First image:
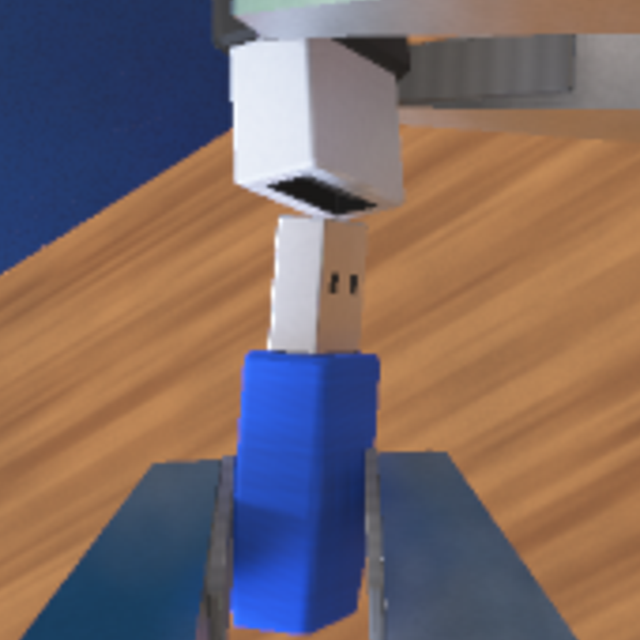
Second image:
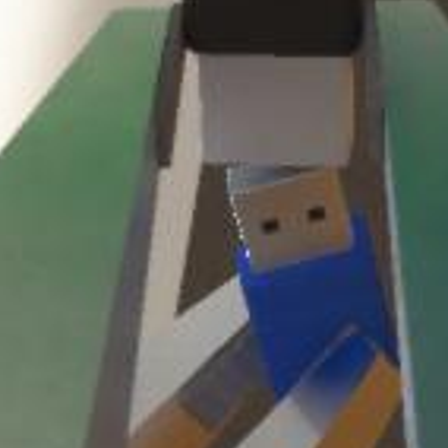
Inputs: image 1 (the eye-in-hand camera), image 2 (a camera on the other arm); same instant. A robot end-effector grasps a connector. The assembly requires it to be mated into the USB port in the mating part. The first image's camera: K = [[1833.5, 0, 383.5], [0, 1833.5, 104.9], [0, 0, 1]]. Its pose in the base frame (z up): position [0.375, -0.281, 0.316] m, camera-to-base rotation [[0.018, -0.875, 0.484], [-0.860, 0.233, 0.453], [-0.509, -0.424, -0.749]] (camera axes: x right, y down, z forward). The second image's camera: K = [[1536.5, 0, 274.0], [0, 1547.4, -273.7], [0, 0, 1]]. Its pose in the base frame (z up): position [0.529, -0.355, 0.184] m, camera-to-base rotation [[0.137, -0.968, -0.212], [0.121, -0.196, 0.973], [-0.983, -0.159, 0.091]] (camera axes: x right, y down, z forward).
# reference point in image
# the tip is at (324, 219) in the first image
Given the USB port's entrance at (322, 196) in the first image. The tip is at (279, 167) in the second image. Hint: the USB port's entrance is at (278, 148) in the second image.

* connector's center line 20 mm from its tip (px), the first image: (308, 442)
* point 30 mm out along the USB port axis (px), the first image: (341, 531)
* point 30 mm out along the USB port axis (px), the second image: (286, 393)
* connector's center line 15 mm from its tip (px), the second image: (308, 268)
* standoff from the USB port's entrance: 2 mm
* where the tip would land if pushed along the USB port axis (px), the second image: (279, 148)
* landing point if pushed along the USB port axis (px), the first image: (323, 196)

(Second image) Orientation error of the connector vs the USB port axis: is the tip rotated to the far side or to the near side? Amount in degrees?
near side, 13.3°

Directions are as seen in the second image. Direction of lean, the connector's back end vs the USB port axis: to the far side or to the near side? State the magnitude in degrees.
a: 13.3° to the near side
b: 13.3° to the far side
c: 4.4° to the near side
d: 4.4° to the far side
b

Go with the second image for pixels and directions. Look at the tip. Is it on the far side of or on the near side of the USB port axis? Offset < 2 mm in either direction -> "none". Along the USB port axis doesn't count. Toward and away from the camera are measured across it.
none

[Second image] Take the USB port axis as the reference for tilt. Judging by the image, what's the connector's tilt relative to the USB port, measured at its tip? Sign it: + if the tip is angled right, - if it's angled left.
-11.3°

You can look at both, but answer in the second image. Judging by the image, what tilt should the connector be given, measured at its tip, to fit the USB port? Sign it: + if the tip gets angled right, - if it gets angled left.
11.3°

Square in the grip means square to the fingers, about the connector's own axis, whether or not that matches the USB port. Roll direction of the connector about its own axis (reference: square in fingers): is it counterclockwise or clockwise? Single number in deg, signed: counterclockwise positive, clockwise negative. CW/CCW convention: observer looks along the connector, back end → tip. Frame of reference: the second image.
18.6

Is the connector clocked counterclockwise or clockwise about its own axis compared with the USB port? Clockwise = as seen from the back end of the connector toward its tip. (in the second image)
clockwise

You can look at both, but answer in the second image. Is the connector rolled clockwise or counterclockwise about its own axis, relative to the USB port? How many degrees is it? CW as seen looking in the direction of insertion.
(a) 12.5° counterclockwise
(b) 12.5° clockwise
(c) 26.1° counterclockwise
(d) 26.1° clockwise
b

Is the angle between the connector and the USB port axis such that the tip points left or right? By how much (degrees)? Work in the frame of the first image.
right, 7.4°
